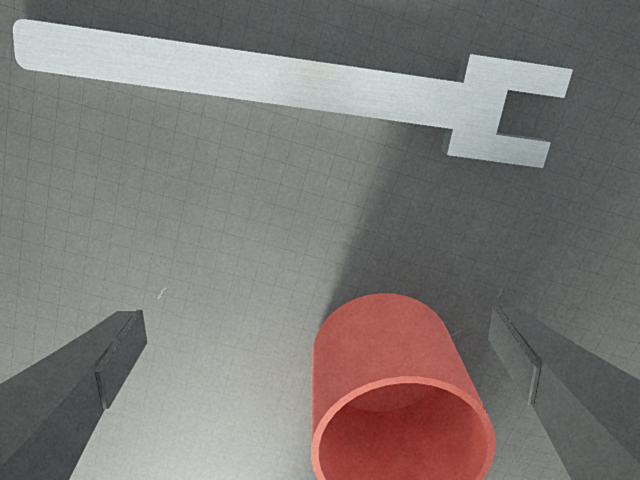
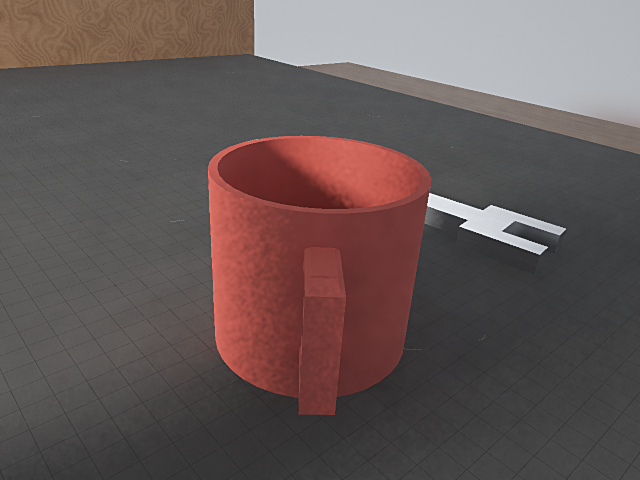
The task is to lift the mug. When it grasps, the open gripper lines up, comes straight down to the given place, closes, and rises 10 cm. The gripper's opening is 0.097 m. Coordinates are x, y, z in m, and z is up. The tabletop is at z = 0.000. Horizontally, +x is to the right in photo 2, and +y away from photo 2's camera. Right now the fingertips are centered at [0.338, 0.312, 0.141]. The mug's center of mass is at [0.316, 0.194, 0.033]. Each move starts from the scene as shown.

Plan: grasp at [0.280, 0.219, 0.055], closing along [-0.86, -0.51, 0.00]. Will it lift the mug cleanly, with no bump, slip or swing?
No.

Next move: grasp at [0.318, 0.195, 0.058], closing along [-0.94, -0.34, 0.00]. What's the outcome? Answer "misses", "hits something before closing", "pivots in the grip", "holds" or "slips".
holds

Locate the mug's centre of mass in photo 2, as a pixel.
[314, 276]

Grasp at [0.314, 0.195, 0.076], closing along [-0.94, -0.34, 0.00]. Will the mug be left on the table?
No

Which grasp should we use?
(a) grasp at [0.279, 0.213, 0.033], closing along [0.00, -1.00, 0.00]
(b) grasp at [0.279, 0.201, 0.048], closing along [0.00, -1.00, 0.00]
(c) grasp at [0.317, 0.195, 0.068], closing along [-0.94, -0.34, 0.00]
(c)

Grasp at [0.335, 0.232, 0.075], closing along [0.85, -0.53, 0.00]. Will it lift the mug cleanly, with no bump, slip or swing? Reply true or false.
false

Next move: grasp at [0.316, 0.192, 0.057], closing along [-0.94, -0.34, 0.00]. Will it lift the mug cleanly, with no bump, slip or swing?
Yes

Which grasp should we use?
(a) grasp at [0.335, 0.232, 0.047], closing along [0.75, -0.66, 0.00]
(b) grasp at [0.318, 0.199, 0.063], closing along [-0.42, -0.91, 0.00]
(b)
